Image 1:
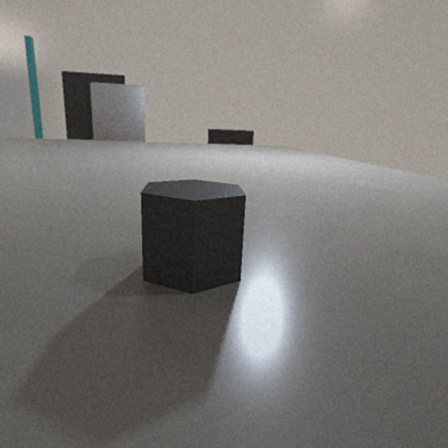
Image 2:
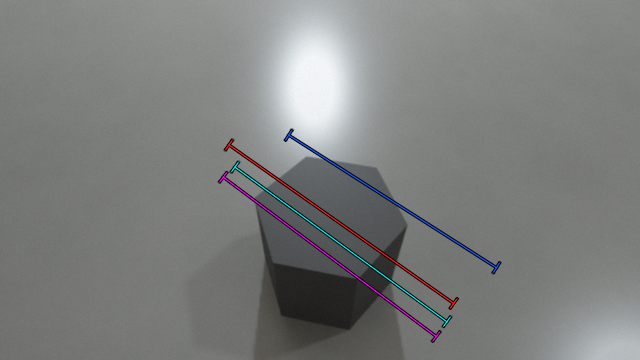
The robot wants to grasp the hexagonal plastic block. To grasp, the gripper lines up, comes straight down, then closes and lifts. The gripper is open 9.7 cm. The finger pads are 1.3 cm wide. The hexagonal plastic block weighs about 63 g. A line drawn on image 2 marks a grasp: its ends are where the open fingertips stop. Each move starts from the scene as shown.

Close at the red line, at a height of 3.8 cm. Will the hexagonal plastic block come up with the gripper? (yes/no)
yes

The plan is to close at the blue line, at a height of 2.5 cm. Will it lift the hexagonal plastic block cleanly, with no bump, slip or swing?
No
